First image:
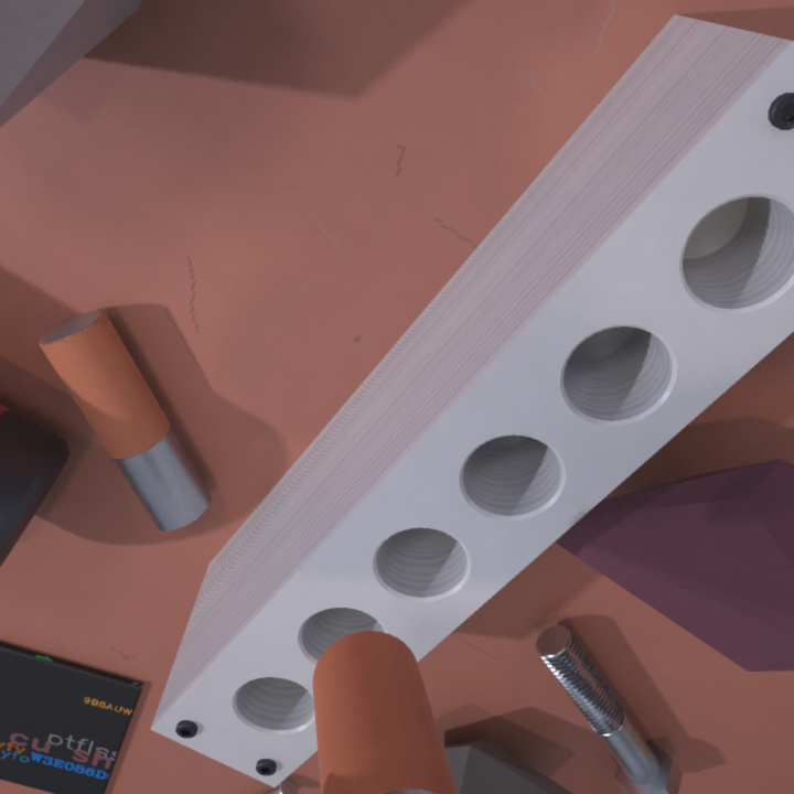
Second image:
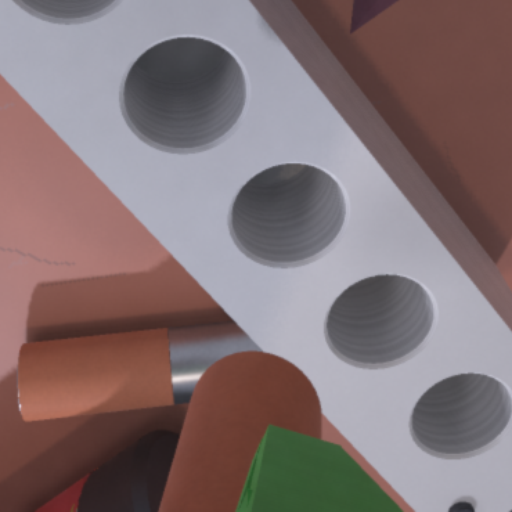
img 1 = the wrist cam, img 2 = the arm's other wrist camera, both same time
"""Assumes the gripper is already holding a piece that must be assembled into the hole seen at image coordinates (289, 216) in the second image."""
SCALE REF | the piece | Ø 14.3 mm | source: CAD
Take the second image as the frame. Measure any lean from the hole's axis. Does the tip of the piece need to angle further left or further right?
Further left
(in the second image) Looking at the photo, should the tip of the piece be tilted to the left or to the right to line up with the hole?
To the left.
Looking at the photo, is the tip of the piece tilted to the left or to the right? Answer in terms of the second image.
To the right.
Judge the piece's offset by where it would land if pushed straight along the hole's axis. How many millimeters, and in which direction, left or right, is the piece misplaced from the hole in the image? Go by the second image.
9 mm, left
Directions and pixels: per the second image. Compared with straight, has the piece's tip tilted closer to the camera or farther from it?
Farther from the camera.
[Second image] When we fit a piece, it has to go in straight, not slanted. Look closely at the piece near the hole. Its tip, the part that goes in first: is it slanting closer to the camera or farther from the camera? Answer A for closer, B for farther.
B
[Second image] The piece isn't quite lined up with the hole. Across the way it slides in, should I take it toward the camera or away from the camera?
toward
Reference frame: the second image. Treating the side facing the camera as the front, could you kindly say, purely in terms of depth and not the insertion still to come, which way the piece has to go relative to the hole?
Toward the front
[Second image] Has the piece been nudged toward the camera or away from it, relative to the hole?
Away from it
